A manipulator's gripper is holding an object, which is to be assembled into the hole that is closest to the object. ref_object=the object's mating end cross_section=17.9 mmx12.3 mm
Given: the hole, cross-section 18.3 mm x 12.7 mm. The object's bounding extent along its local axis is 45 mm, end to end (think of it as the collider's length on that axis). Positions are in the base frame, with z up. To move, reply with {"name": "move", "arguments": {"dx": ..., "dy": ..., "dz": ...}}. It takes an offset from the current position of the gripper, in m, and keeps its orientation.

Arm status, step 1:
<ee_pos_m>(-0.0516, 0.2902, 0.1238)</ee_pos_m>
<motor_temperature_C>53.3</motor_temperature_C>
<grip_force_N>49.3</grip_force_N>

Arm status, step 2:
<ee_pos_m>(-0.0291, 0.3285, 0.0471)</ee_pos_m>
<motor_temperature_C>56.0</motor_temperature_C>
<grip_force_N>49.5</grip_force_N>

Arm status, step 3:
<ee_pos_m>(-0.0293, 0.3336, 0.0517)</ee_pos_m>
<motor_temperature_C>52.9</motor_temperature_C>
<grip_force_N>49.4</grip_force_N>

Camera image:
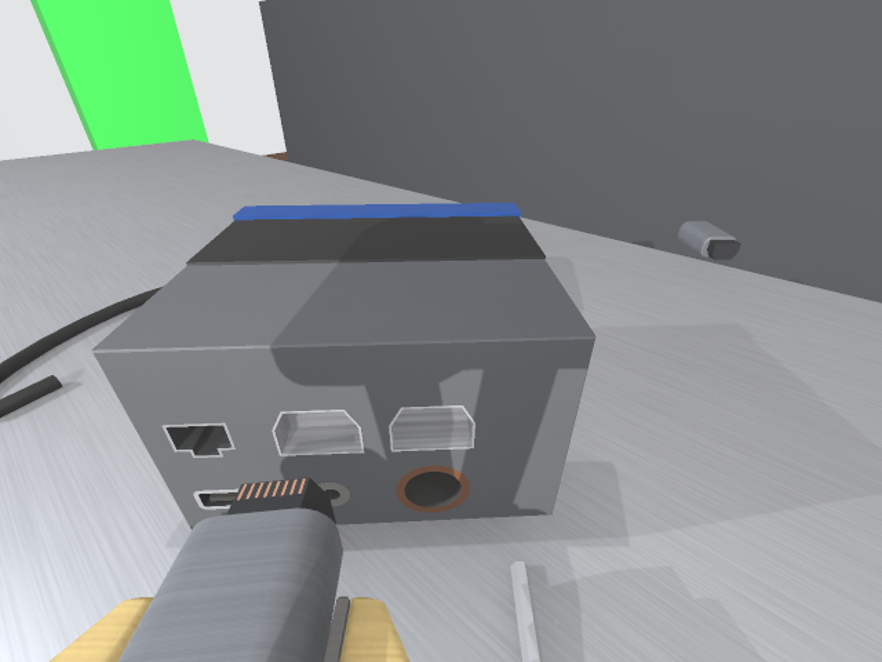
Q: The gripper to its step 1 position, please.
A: {"name": "move", "arguments": {"dx": -0.0223, "dy": -0.0434, "dz": 0.0721}}
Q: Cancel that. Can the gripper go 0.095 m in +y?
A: {"name": "move", "arguments": {"dx": 0.0000, "dy": 0.0950, "dz": 0.0000}}
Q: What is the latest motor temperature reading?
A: 52.9 C
